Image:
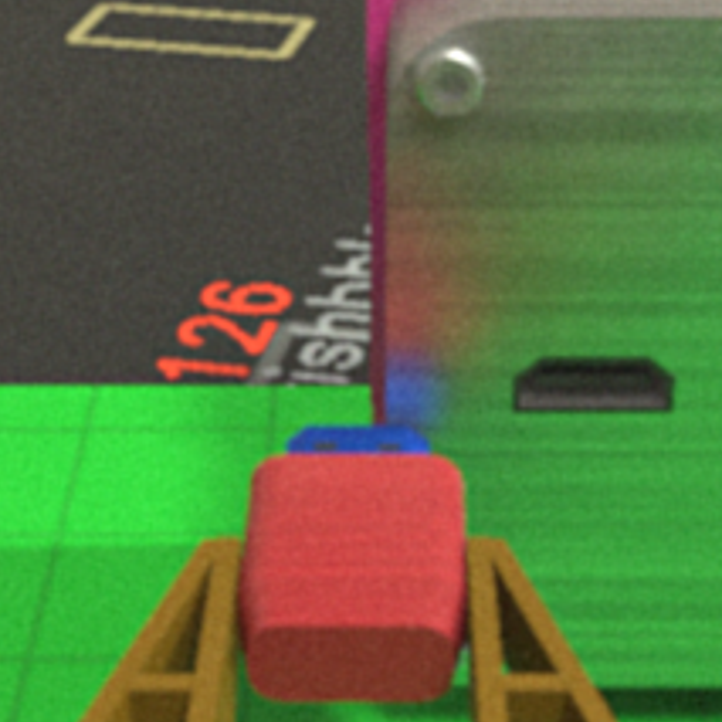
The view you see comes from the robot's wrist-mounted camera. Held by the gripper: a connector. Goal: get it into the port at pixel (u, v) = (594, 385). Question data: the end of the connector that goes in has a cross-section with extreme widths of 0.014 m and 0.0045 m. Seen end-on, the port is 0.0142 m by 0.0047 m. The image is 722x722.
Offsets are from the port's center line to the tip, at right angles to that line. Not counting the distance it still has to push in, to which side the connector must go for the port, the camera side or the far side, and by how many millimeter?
To the camera side, 4.0 mm.

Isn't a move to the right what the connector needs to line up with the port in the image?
Yes
